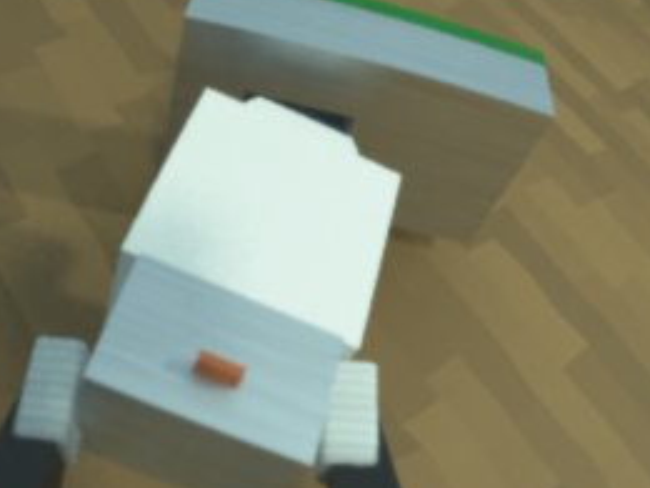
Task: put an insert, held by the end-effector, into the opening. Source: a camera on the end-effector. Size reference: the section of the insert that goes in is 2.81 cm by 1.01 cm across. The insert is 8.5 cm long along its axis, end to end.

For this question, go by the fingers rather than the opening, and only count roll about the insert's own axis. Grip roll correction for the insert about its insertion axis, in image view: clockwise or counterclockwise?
counterclockwise

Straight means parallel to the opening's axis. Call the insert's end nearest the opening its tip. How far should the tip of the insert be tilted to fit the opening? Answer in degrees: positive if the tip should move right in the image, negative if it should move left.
-9°

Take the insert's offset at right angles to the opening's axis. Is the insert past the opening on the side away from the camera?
No

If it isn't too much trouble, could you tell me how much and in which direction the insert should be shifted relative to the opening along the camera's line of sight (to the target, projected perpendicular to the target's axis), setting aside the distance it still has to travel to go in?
8.8 mm away from the camera

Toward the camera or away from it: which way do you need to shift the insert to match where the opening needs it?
Away

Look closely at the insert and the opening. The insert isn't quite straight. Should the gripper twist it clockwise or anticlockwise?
anticlockwise

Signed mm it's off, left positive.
-1.4 mm

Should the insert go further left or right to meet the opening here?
left
